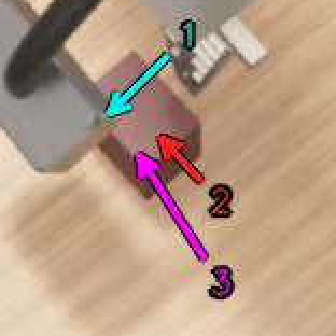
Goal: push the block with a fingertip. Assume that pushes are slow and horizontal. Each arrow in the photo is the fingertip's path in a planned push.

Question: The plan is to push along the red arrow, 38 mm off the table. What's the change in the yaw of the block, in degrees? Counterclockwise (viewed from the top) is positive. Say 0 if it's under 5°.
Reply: 0
